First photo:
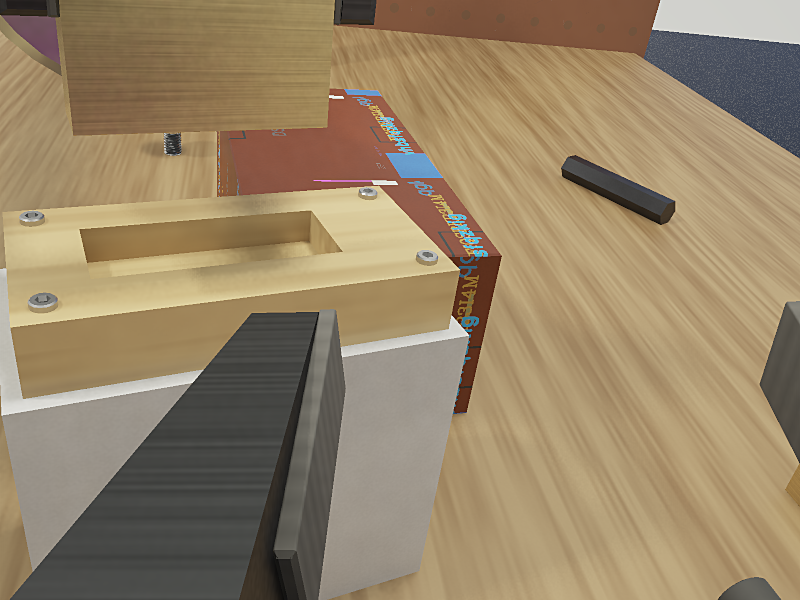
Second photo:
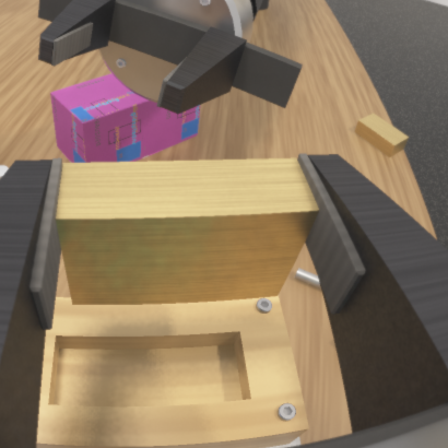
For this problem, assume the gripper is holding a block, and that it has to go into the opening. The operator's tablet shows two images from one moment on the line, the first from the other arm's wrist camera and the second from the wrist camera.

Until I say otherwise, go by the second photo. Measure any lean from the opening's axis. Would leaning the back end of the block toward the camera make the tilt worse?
Yes
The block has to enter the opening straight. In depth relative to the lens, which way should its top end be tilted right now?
Away from the lens
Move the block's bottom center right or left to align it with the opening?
left
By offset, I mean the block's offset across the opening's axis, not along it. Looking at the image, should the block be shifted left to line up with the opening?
Yes
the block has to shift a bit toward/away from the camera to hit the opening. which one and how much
toward, 10 mm
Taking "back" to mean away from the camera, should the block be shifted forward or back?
forward
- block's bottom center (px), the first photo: [200, 120]
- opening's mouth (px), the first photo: [213, 240]
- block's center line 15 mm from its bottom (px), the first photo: [198, 34]
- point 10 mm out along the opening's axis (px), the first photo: [213, 198]
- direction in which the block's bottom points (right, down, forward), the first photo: [-0.11, 0.87, 0.48]
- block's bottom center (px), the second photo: [175, 277]
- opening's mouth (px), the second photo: [150, 369]
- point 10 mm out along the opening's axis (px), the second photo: [152, 354]
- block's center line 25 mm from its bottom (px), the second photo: [187, 198]
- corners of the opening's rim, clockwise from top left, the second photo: [55, 335], [239, 331], [251, 399], [48, 404]
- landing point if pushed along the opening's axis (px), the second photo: [165, 340]
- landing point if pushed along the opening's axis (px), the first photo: [202, 263]
